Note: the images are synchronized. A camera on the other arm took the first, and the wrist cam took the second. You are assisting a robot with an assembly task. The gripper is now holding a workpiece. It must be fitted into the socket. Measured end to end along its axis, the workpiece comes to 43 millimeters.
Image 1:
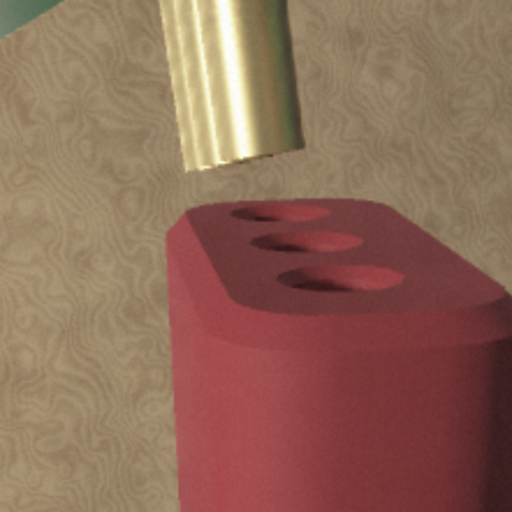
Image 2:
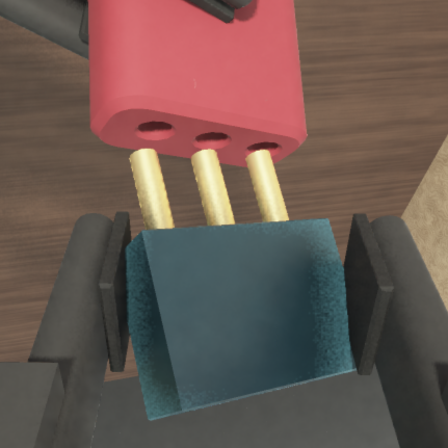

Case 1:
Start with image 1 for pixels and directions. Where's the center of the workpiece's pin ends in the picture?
(237, 161)
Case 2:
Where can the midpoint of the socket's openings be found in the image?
(306, 241)
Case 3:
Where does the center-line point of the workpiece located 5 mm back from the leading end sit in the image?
(225, 75)
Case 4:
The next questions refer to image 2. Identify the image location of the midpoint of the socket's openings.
(211, 141)
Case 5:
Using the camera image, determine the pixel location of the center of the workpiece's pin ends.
(203, 155)
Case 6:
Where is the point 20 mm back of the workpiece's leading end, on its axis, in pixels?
(230, 259)
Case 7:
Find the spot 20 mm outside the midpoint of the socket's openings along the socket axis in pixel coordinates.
(217, 240)
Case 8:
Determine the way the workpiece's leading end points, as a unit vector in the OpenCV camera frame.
[-0.23, -0.95, 0.22]
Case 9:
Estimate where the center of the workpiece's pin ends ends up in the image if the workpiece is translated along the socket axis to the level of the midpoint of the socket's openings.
(201, 125)
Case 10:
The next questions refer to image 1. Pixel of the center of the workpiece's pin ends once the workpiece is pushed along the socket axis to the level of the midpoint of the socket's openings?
(240, 258)
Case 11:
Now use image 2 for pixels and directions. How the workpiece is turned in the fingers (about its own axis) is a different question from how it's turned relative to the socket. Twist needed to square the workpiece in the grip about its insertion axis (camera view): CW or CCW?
CCW
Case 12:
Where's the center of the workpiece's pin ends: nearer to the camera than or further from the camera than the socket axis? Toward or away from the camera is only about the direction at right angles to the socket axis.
nearer
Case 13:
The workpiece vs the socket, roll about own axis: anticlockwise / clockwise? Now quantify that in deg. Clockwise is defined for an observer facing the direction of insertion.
0°
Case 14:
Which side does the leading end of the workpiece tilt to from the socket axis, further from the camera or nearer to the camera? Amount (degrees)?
further, 1°
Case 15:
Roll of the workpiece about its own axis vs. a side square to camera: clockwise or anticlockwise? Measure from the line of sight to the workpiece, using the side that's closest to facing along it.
clockwise
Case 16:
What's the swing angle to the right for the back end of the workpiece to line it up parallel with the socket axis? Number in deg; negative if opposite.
-10
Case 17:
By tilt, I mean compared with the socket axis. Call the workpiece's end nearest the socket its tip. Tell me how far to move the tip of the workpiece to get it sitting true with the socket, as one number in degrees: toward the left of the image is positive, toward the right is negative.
-10°
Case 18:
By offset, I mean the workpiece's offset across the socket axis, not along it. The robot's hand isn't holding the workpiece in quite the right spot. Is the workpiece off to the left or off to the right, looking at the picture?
It's off to the left.
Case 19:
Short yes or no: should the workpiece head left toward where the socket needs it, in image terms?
No
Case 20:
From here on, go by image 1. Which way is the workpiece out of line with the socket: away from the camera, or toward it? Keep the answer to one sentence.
It is out of line toward the camera.
